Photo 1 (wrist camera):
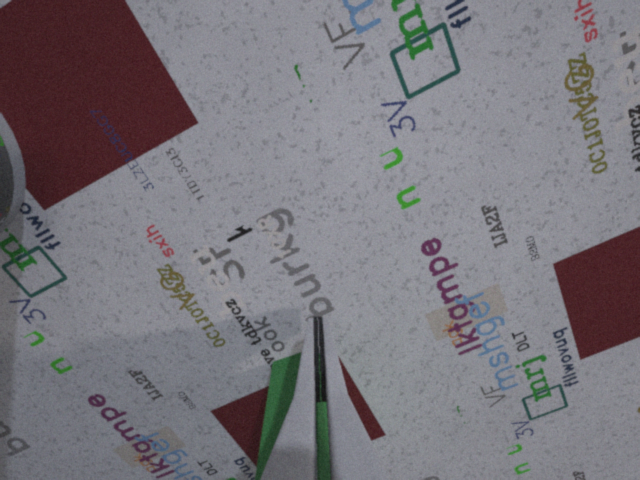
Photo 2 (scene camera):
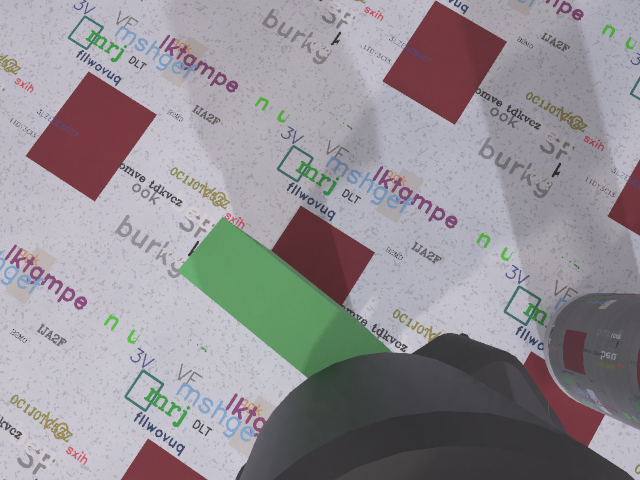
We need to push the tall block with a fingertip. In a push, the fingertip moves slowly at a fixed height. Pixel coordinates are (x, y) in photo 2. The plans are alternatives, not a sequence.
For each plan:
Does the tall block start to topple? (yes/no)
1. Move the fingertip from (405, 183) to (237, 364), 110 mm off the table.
yes
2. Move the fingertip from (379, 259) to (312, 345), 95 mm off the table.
yes
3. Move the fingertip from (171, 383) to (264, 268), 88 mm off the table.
yes
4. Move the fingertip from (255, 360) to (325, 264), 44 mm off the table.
yes
